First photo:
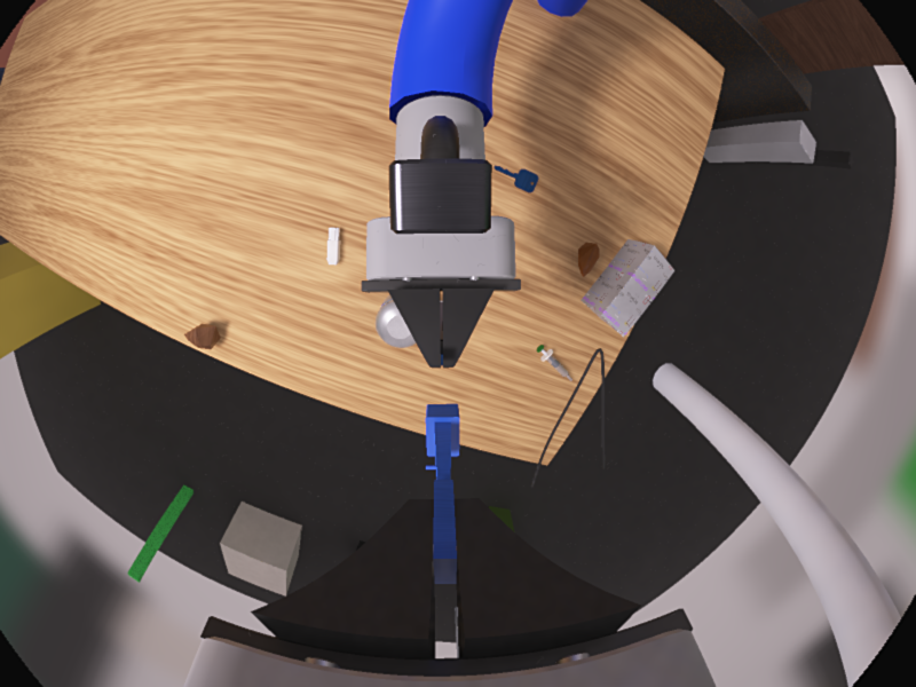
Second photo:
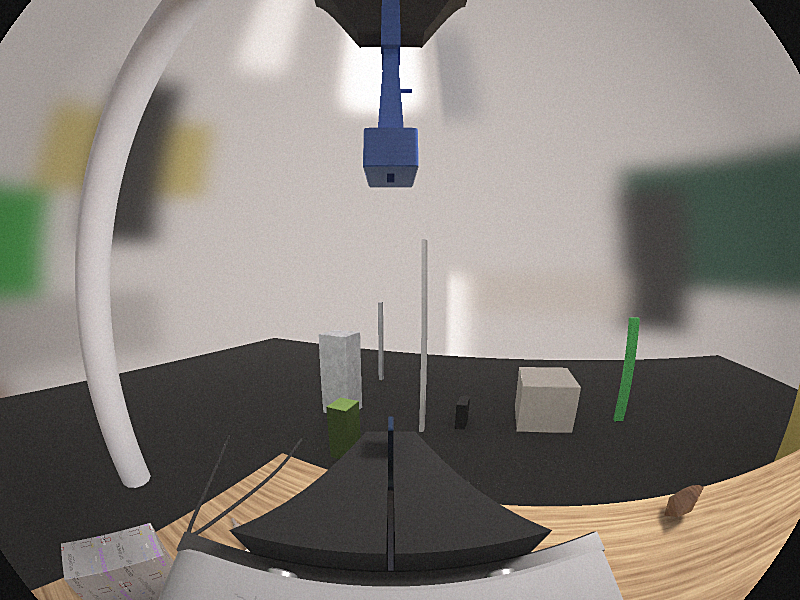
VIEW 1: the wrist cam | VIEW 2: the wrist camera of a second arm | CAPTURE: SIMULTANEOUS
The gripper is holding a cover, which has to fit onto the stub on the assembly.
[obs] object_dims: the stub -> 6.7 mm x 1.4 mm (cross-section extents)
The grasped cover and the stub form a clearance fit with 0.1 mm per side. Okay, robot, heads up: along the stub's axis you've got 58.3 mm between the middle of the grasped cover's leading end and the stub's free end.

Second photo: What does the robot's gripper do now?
It's lined up and straight, so guide it straight on.
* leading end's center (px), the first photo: (442, 423)
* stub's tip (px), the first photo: (441, 360)
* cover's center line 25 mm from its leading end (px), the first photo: (443, 469)
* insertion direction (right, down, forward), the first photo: [-0.02, -0.33, 0.94]
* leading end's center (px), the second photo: (390, 178)
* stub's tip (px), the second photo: (390, 422)
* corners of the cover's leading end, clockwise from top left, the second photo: (362, 166), (419, 166), (412, 187), (368, 187)
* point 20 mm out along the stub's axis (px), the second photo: (390, 346)
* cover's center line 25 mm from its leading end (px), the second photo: (390, 88)
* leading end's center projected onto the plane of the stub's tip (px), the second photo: (390, 422)
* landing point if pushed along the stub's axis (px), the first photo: (441, 360)
